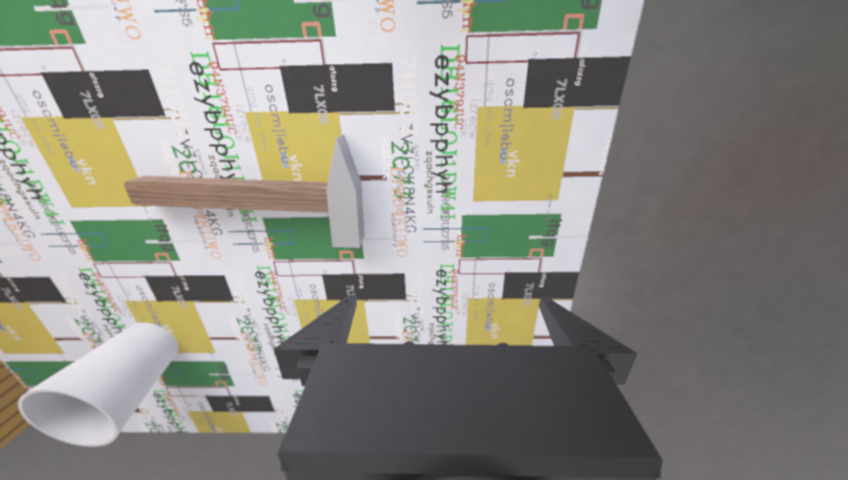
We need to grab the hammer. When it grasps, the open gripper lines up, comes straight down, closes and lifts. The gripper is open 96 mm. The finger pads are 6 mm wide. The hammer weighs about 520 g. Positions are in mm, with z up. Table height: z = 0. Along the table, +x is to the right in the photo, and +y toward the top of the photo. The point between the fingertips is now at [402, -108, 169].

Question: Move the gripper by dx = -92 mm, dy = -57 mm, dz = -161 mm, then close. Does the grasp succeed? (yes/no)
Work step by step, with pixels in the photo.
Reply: Open fingertips: [308, 247] and [397, 248]
Their height above the table: 8 mm
Way in: clear.
Between the pads: nothing. They close 8 mm to the side of it.
Answer: no

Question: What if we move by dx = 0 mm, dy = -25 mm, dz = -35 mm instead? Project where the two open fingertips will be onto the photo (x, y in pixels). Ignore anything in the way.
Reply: [371, 296] and [516, 298]

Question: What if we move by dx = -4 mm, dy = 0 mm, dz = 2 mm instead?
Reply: [348, 301] and [533, 303]
